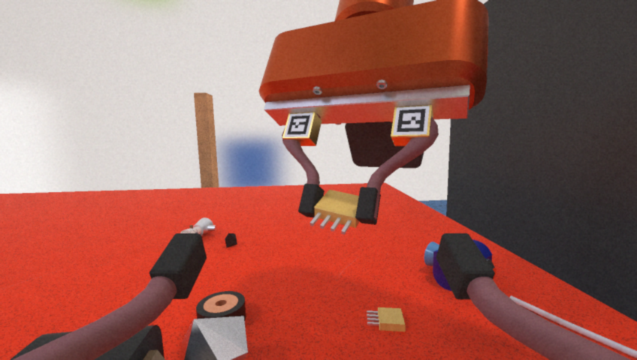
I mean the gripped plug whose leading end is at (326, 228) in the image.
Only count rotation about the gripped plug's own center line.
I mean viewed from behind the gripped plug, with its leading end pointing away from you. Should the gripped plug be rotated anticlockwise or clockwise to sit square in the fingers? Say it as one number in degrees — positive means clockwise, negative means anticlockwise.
9
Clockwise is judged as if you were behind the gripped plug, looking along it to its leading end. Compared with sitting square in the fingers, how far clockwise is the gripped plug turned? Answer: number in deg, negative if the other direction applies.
-9
